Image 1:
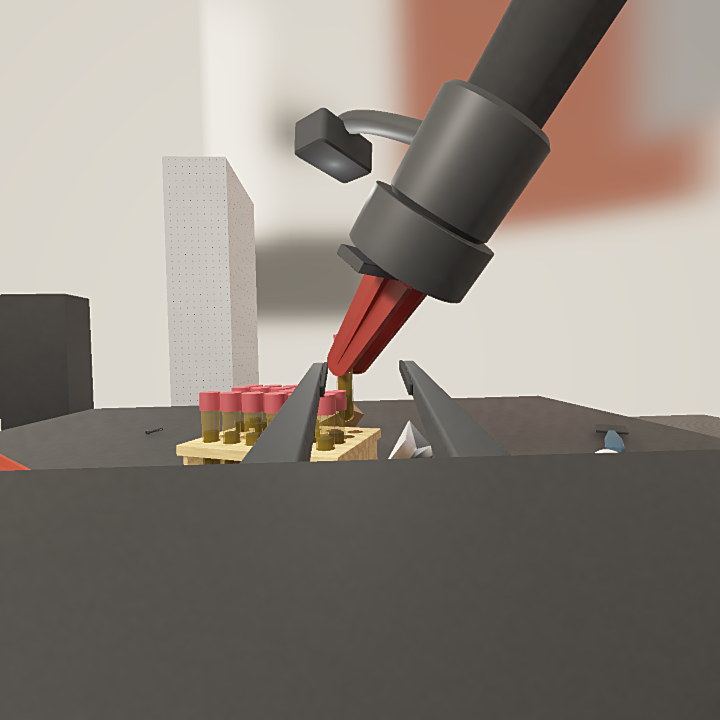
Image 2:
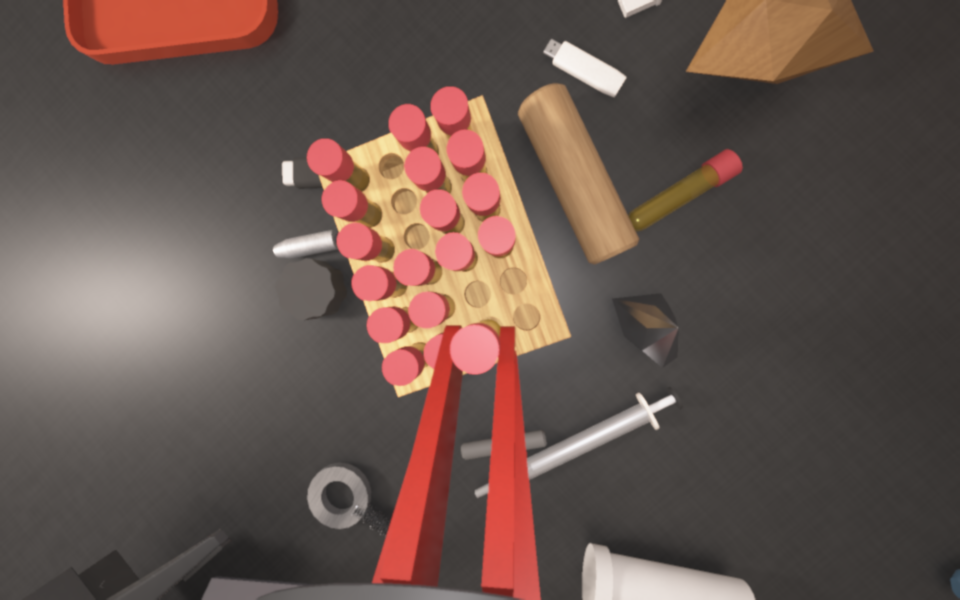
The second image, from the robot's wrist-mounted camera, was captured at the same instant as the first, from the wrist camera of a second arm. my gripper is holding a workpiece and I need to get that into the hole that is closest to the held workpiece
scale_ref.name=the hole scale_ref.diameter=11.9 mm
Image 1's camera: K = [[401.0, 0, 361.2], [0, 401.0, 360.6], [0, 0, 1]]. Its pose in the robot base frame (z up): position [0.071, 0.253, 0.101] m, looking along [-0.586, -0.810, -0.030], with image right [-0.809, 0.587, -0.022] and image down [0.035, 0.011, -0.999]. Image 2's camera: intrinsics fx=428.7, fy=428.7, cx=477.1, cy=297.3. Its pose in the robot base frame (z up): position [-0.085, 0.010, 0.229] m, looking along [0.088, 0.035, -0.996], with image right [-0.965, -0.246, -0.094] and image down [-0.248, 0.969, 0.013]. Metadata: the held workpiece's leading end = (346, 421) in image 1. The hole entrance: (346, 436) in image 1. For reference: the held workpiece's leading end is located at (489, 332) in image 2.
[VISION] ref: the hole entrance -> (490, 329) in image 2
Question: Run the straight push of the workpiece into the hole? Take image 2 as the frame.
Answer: Yes. It's lined up and straight, so guide it straight in.
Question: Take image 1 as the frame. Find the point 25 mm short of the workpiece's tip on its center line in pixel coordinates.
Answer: (344, 384)
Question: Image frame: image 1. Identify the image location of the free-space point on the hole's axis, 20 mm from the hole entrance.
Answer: (345, 407)
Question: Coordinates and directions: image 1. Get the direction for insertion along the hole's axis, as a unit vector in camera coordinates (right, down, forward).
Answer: [0.02, 1.00, 0.03]
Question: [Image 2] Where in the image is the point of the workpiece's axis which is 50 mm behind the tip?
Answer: (477, 346)
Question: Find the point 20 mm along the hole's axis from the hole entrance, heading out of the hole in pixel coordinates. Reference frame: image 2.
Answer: (487, 334)
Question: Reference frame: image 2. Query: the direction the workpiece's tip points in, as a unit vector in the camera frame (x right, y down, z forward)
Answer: [0.10, 0.00, 1.00]
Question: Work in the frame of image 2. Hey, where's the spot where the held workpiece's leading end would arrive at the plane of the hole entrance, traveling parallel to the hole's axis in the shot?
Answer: (490, 329)
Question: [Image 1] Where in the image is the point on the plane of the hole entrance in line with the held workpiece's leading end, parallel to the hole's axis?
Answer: (346, 436)
